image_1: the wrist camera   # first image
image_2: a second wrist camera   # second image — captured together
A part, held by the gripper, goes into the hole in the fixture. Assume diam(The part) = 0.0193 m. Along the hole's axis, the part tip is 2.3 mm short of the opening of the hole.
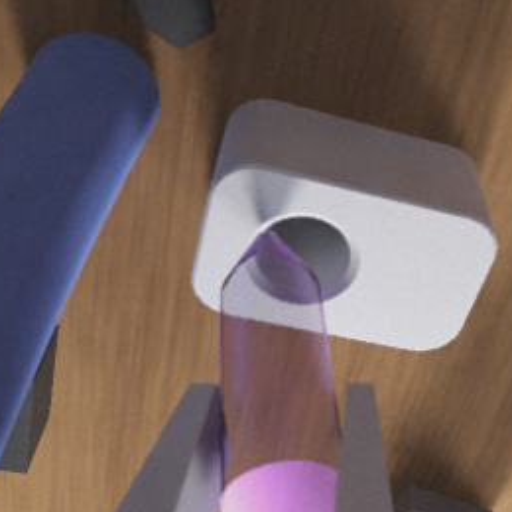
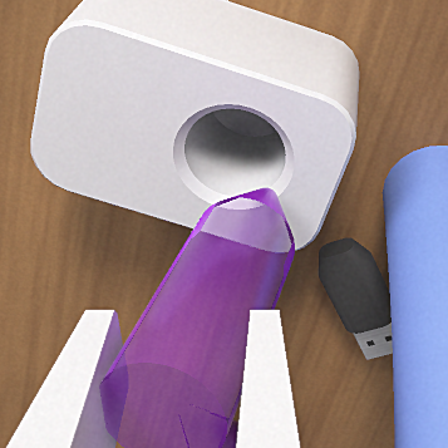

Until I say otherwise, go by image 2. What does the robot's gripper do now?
Tilt the part's rear end 7° right, pivoting on its tip. Move the part 9 mm left and 6 mm toward the camera. Then push it straight in.
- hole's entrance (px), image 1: (302, 260)
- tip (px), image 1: (266, 239)
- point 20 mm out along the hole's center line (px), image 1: (298, 320)
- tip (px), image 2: (266, 197)
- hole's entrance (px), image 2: (233, 158)
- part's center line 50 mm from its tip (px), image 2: (191, 354)
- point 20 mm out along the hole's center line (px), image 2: (217, 213)
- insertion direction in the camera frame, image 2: [0.07, -0.53, 0.85]
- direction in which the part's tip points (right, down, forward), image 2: [0.18, -0.46, 0.87]
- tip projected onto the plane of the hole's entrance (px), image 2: (267, 191)
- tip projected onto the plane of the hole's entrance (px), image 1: (267, 233)
